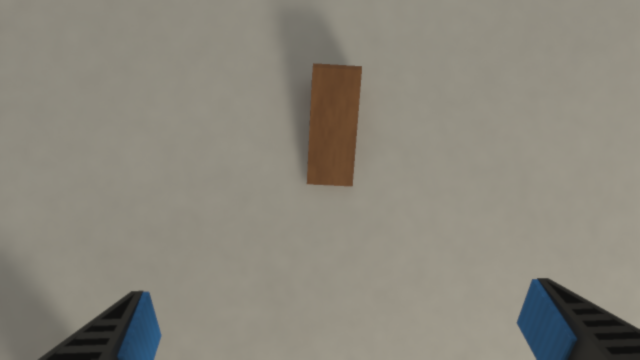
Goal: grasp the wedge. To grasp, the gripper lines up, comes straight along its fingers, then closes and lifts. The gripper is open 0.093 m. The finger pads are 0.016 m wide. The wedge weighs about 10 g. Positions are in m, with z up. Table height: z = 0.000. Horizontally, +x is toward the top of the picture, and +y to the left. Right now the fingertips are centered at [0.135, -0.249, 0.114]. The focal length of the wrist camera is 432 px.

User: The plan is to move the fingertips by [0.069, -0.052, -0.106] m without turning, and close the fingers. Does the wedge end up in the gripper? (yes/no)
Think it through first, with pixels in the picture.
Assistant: Open fingertips: [333, 122] and [513, 119]
Their height above the table: 0.008 m
Way in: a finger hits the wedge at [333, 142].
Answer: no

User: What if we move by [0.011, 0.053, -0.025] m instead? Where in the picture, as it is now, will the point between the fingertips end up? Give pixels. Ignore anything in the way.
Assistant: [161, 254]

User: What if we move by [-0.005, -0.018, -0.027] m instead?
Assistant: [393, 302]

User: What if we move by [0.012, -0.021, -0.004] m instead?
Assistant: [421, 256]
